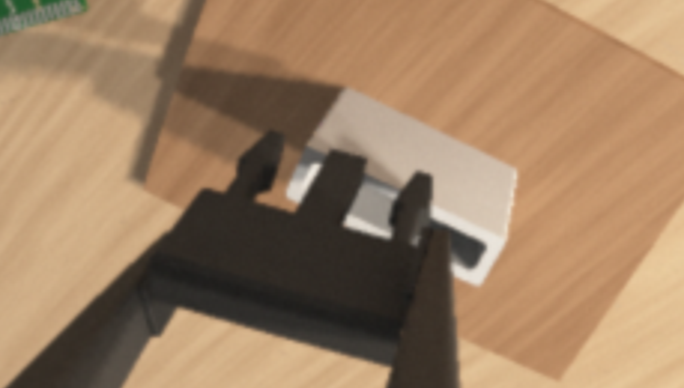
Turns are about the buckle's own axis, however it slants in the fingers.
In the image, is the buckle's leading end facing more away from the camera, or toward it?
away
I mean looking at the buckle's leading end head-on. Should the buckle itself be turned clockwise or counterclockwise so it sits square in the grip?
clockwise
